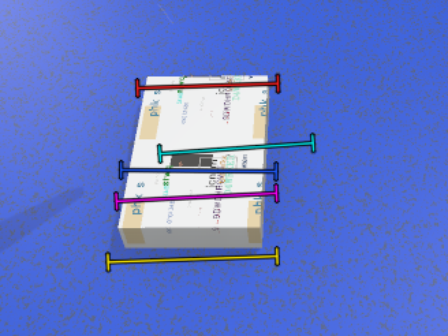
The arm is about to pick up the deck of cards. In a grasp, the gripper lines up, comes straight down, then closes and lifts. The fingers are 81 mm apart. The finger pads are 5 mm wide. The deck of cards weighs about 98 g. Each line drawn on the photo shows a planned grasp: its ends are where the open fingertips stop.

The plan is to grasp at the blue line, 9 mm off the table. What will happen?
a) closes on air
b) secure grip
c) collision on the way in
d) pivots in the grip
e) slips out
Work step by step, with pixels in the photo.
Open fingertips: (121, 170) and (276, 171)
Way in: clear.
The fingers overlap it by 10 mm from their tips.
Width at the pads: 67 mm
Once gripped, the pads press on it head-on.
Weight: about 98 g
Center of mass: (200, 156), 9 mm horizontally from the middle of where it's gripped
The pads can hold that.
Answer: b
